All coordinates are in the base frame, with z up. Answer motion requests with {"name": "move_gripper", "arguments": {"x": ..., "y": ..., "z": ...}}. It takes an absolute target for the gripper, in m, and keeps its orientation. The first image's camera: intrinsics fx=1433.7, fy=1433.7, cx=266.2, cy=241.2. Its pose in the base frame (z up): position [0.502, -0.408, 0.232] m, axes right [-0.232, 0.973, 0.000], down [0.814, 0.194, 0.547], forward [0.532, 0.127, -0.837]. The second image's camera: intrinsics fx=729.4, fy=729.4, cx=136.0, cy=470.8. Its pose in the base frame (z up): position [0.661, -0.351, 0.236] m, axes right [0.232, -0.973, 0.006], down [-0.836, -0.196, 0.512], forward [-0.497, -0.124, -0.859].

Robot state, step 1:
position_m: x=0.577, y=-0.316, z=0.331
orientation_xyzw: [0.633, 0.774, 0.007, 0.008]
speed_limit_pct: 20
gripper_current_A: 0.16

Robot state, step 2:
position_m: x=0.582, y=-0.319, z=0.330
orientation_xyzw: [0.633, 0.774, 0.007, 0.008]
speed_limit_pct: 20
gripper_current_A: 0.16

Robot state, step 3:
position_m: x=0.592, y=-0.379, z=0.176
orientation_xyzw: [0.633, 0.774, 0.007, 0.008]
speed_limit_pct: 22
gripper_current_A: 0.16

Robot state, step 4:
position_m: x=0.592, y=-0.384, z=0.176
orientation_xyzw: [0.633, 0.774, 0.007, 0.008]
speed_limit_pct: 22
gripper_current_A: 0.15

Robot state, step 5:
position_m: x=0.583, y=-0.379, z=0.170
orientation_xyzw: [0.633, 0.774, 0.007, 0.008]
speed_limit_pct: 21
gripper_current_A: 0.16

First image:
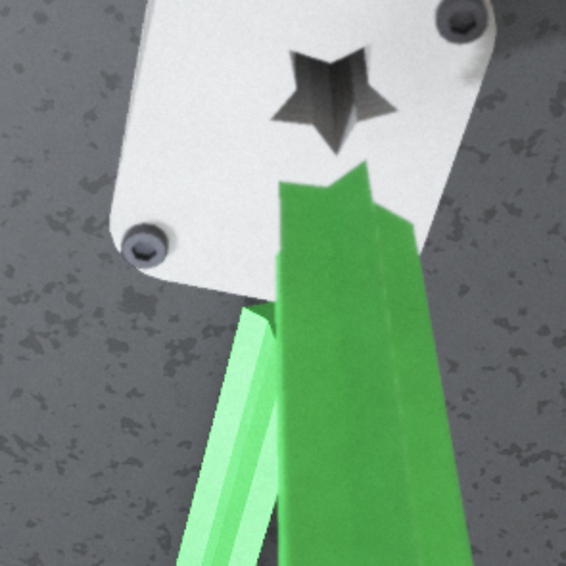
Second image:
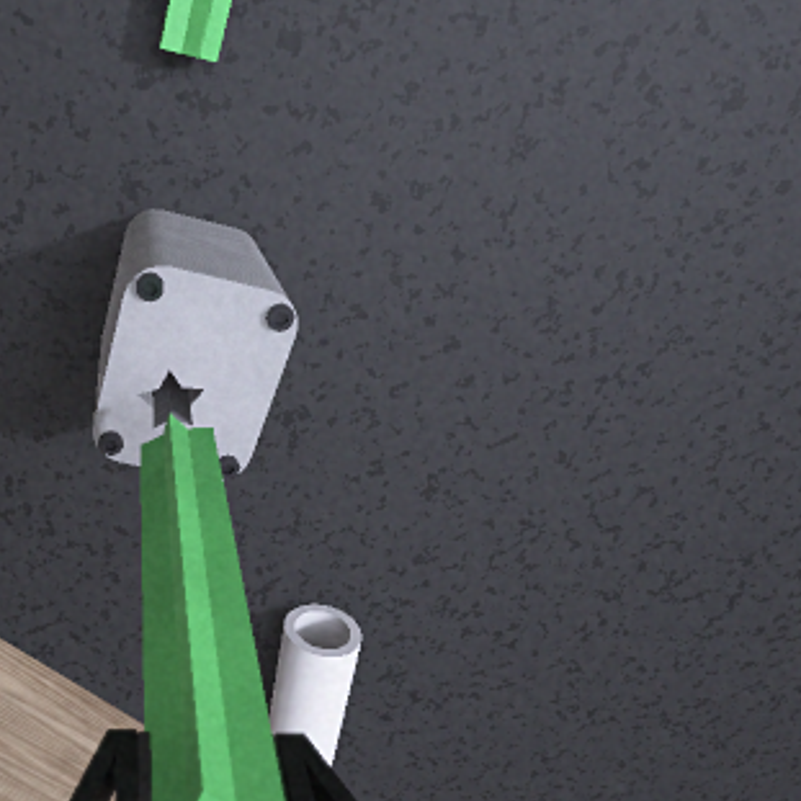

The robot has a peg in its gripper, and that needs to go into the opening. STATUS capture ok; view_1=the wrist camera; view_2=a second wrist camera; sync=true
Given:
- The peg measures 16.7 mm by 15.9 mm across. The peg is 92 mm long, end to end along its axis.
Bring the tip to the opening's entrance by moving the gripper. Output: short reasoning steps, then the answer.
Now at x=0.583, y=-0.379, z=0.170
Move by x=-0.002, y=0.000, z=-0.027
x: 0.583 - 0.002 = 0.581
y: -0.379 + 0.000 = -0.379
z: 0.170 - 0.027 = 0.143
Final answer: {"name": "move_gripper", "arguments": {"x": 0.581, "y": -0.379, "z": 0.143}}

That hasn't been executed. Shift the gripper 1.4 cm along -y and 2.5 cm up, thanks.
{"name": "move_gripper", "arguments": {"x": 0.583, "y": -0.393, "z": 0.195}}
